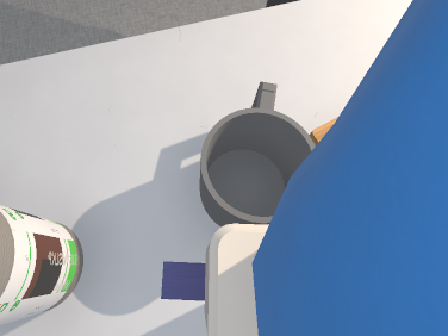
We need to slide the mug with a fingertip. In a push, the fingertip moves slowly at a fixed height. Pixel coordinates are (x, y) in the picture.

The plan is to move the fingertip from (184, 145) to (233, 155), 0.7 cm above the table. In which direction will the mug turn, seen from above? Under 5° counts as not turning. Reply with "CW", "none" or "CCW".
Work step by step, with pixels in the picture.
In the picture, it goes mostly right.
The center of mass is at (250, 170). Projected to the push's height, it's at (245, 179).
The push's line passes above the center of mass.
Pushing right, above the center of mass, turns it clockwise.
Answer: CW
